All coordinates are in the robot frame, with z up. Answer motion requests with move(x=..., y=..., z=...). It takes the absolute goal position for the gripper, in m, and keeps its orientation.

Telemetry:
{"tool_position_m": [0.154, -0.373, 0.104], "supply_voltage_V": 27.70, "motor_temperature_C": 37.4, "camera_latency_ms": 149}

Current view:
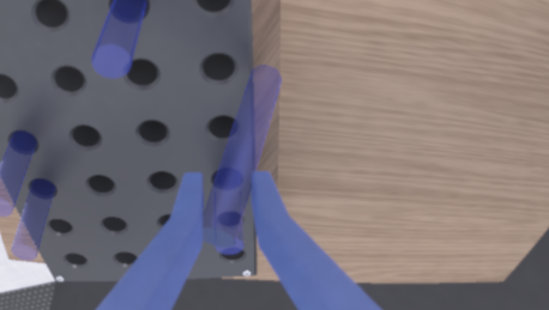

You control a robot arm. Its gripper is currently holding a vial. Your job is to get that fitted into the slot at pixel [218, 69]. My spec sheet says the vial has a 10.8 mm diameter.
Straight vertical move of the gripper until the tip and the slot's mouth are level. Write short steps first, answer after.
Now at [0.154, -0.373, 0.104]
Move by [0.000, 0.000, -0.004]
x: 0.154 + 0.000 = 0.154
y: -0.373 + 0.000 = -0.373
z: 0.104 - 0.004 = 0.100
Answer: move(x=0.154, y=-0.373, z=0.100)

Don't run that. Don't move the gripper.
move(x=0.154, y=-0.373, z=0.104)

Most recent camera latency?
149 ms
